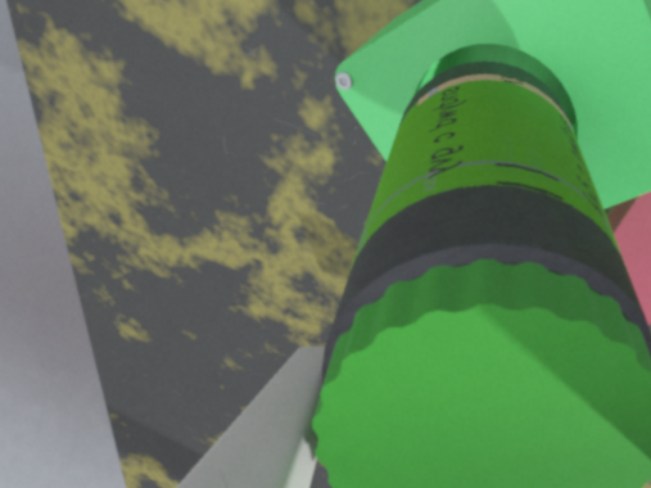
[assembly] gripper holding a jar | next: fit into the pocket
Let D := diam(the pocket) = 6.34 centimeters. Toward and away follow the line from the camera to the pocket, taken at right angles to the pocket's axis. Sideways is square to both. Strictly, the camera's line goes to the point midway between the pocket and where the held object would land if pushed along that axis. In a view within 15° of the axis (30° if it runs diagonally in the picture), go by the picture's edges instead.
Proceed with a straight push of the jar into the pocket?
No. Tilt the jar's tail end 9° to the left and 10° away from the viewer, pivoting on its leading end. Move the jar 1.6 mm away from the viewer. Then slide it straight in.
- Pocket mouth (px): [492, 133]
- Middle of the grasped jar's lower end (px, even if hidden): [485, 153]
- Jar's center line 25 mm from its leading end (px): [485, 182]
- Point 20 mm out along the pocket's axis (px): [480, 157]
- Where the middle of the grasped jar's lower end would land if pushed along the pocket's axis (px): [495, 131]
